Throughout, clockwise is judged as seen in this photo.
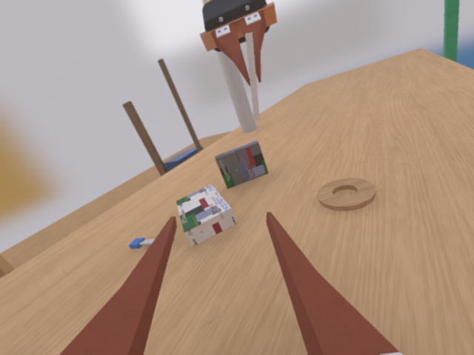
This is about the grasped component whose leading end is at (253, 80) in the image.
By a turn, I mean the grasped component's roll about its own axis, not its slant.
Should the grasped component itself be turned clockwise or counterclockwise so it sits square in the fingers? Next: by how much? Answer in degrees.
counterclockwise, 12°
